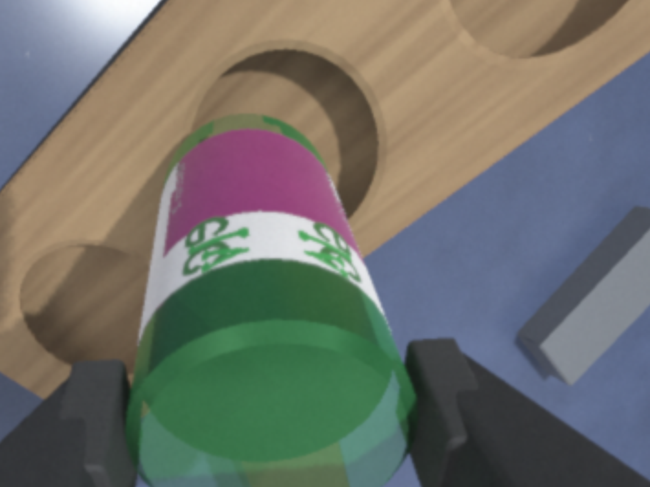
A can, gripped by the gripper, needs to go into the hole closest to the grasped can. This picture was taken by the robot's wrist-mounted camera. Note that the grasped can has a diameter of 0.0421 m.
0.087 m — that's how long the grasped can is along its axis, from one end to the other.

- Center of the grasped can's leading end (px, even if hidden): x=248, y=202
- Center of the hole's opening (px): x=284, y=161
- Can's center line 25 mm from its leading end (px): x=253, y=249
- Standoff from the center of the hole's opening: 5.4 mm
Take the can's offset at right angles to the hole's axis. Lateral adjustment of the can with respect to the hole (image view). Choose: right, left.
Right
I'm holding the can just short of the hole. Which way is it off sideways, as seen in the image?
Left.
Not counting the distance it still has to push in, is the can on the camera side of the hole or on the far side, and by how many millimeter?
On the far side, 7.5 mm.
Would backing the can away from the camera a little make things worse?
Yes
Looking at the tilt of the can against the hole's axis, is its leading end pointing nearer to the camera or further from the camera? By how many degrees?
1 deg further
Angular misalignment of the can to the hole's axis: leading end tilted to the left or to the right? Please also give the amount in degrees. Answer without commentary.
2 deg left
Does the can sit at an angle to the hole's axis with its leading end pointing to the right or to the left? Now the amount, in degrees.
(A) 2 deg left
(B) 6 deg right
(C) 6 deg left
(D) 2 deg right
A
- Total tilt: 2 deg
